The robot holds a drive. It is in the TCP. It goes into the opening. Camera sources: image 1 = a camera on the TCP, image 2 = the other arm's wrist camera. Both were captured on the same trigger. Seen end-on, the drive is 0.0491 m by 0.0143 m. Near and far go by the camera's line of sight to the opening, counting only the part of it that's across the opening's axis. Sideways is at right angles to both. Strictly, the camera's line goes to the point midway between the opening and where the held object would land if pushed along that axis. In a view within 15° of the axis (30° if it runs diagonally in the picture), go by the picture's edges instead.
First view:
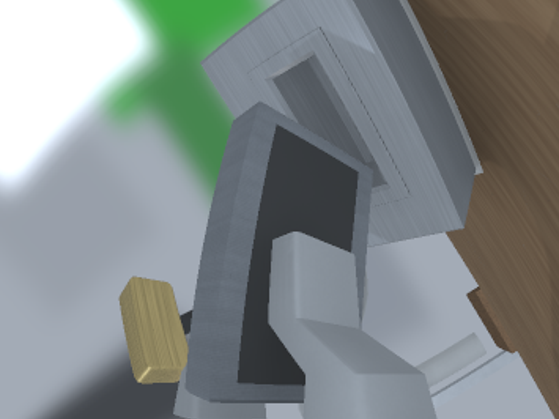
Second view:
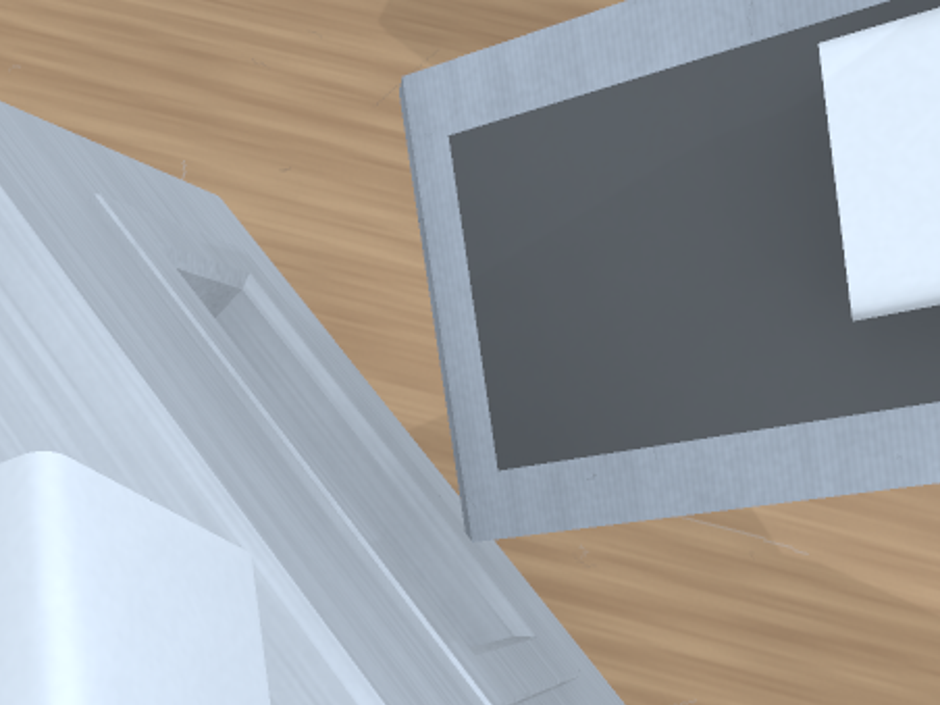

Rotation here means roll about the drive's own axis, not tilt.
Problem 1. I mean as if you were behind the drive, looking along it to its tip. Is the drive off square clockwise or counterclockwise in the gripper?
counterclockwise

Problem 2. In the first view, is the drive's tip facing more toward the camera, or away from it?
away
